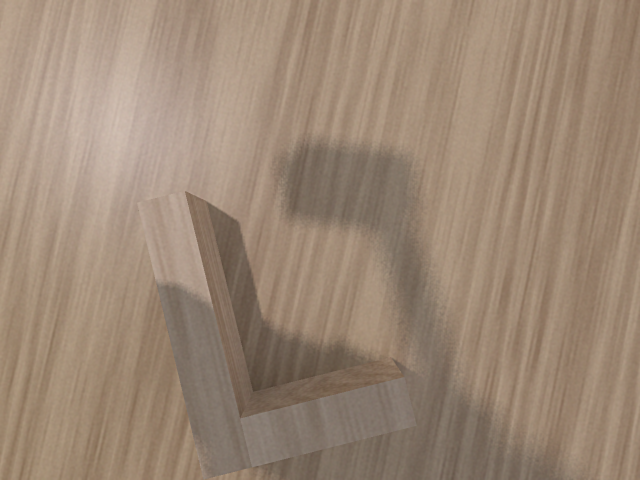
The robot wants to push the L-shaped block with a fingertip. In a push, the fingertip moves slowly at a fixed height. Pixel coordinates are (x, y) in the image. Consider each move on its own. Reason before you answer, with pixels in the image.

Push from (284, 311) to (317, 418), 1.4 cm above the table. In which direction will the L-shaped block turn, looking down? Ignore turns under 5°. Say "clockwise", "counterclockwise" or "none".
Center of mass: (250, 356)
Looking along the push, its line passes 1.7 cm left of the center of mass.
Pushing on the left turns it clockwise.
Answer: clockwise

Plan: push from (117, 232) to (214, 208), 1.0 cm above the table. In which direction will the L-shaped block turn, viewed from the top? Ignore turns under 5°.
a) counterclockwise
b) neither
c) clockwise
Center of mass: (250, 356)
Looking along the push, its line passes 5.7 cm left of the center of mass.
Pushing on the left turns it clockwise.
Answer: c

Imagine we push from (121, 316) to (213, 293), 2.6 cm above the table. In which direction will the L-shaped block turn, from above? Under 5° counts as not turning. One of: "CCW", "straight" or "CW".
Center of mass: (250, 356)
Looking along the push, its line passes 2.6 cm left of the center of mass.
Pushing on the left turns it clockwise.
Answer: CW

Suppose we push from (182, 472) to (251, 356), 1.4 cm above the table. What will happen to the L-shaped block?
Center of mass: (250, 356)
The line of the push goes through the center of mass.
The fingertip meets that side 45° from head-on, so it slides along it, and the force ends up right of the center of mass.
That turns it counterclockwise.
Answer: It slides, and turns counterclockwise by about 20° (seen from above).

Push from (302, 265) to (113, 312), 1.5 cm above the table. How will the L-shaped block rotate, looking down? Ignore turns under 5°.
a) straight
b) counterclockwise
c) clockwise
Center of mass: (250, 356)
Looking along the push, its line passes 2.8 cm right of the center of mass.
Pushing on the right turns it counterclockwise.
Answer: b
